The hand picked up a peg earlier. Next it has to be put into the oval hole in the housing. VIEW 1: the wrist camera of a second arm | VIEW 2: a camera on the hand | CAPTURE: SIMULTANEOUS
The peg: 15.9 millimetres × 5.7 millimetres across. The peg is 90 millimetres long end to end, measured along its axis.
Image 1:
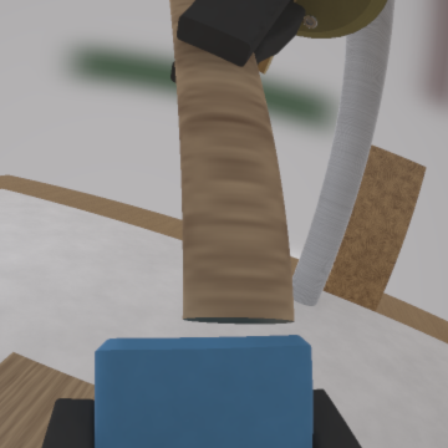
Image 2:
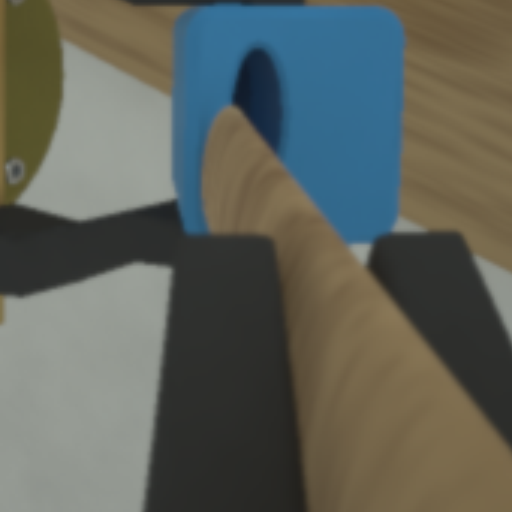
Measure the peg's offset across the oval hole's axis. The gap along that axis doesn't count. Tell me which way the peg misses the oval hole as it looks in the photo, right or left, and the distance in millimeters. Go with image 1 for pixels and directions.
Right, 6.9 millimeters
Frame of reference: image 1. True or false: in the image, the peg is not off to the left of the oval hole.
True
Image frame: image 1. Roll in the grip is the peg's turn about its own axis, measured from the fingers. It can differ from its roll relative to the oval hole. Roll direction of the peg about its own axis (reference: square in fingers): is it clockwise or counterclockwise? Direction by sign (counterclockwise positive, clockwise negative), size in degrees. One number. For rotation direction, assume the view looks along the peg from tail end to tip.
0
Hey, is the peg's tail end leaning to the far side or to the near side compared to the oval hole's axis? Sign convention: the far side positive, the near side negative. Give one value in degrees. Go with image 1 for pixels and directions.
+1
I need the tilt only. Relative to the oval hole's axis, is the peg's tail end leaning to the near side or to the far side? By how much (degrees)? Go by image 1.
1° to the far side
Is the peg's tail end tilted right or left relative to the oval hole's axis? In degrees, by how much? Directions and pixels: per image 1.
2° right
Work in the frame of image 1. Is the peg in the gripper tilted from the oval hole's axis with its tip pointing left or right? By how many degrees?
2° left
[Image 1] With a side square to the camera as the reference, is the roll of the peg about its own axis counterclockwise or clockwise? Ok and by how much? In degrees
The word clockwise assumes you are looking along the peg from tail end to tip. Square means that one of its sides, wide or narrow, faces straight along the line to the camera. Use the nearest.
18° counterclockwise
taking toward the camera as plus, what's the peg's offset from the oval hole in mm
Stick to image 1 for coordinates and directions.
+1.8 mm
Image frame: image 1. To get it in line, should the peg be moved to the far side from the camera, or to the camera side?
To the far side from the camera, 1.8 mm.
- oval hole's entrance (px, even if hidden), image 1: (190, 342)
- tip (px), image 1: (240, 320)
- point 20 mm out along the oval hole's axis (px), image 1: (184, 208)
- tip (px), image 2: (227, 175)
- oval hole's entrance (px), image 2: (257, 118)
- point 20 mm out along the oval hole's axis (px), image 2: (287, 143)
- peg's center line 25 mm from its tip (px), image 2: (258, 239)
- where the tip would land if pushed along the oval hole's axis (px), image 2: (225, 171)
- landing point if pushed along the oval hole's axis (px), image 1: (241, 338)
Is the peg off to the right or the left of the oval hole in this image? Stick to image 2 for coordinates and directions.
The left
